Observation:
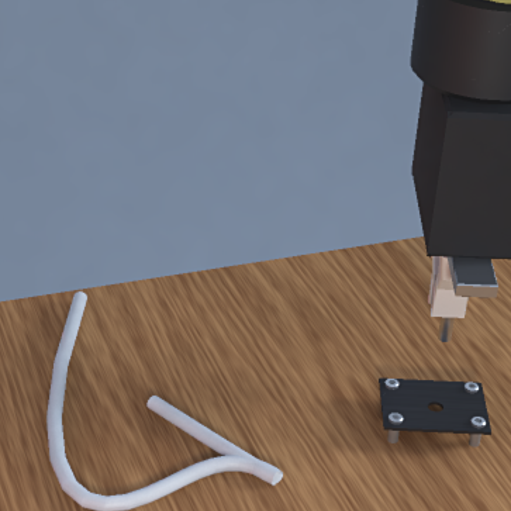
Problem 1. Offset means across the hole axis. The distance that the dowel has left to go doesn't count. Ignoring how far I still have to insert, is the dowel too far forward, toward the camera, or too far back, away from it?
It's too far back.
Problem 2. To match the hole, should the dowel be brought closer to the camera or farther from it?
Closer
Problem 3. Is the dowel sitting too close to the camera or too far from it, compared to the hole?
Too far
